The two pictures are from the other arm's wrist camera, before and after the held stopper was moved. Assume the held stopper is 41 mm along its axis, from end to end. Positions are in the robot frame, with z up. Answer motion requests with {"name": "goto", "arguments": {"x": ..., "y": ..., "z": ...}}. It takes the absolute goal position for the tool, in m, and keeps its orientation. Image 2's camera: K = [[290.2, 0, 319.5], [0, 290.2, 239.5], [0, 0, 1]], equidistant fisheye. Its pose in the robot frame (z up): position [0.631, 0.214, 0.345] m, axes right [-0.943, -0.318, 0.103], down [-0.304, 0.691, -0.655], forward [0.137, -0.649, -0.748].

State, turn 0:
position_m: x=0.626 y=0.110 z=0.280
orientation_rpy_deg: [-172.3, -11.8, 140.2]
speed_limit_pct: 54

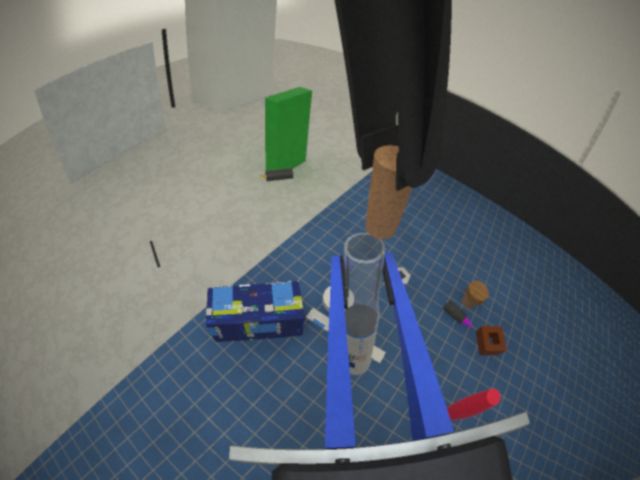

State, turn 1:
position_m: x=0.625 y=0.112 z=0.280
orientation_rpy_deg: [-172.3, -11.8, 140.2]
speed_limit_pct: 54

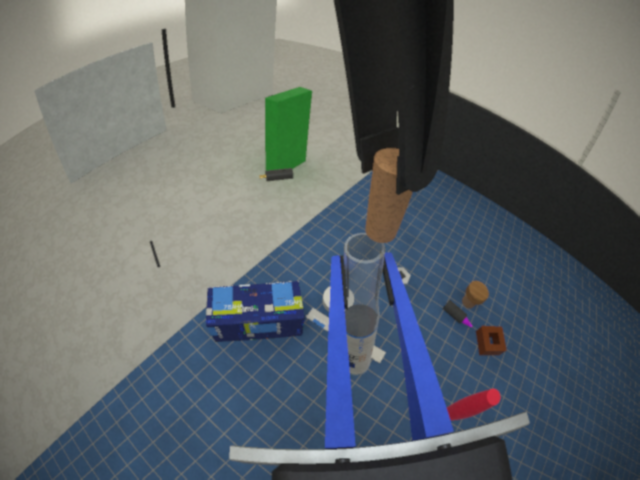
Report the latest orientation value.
[-172.3, -11.8, 140.2]
